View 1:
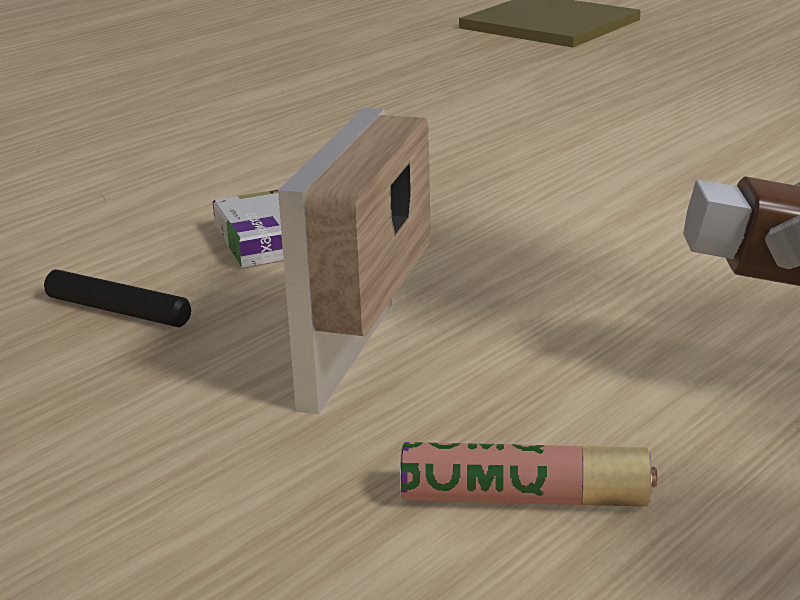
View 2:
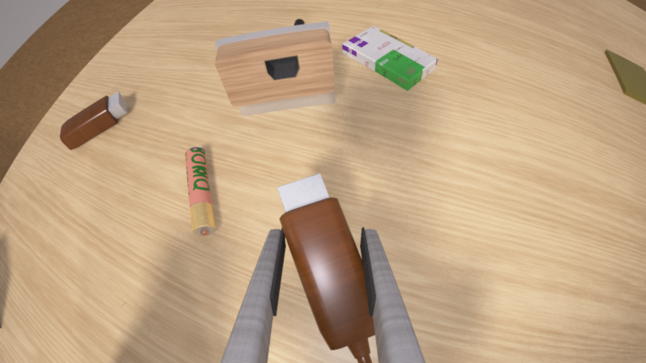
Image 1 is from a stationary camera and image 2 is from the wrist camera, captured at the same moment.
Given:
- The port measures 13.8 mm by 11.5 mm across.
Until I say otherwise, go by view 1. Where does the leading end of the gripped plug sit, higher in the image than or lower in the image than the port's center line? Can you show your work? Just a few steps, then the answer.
Tip at (693, 216), port at (400, 199)
Gap along the axis ≈ 59.3 mm
Pushed straight in, it lands at (405, 193)
Its miss has a component of 6.7 px toward the top of the picture
Scale that way ≈ 4.8 px/mm
Offset = 6.7 / 4.8 = 1.4 mm
Final answer: Higher

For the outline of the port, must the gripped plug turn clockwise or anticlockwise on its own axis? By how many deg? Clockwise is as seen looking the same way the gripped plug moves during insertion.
5° anticlockwise

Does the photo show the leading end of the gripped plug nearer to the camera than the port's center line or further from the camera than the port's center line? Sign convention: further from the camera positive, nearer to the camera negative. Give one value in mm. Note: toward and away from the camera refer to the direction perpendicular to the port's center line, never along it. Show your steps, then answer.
View 1: tip at (693, 216), port at (400, 199)
View 2: tip at (299, 186), port at (282, 68)
Let g be the gap along the axis, d the offset away from view 1's camera, and s the offset downward in view 1
s ≈ -1.4 mm
In view 1 it looks 57.9 mm out along the axis: 0.96 g + 0.28 d = 57.9
In view 2 it looks 3.6 mm across the axis (right is positive): 0.97 d - 0.25 s = 3.6
Solving: g = 59.3 mm, d = 3.4 mm
Final answer: 3.4

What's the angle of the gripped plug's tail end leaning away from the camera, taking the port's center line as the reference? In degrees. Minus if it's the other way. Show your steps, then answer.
If it were straight, the gripped plug would be seen about 87° from end-on
It's seen about 104° from end-on
Its tail end leans 104 - 87 = 17° further from the camera, so its tip points nearer to the camera
Final answer: 17
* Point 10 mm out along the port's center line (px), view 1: (447, 203)
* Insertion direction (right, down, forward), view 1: [-0.95, -0.10, 0.28]
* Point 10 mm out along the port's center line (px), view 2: (283, 83)
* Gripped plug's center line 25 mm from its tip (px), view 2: (326, 260)
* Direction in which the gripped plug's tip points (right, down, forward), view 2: [-0.34, -0.89, 0.31]
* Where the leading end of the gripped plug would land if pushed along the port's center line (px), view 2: (291, 67)

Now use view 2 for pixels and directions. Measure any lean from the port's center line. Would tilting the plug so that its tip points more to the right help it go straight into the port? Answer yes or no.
yes
